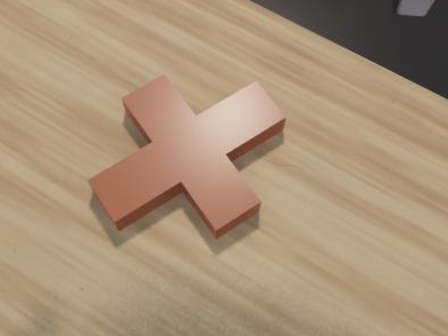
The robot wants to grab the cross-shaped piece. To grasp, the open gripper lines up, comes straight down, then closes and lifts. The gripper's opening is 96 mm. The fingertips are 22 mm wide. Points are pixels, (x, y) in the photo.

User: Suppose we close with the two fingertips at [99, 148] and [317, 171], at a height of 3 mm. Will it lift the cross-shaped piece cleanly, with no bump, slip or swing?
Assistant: Yes.
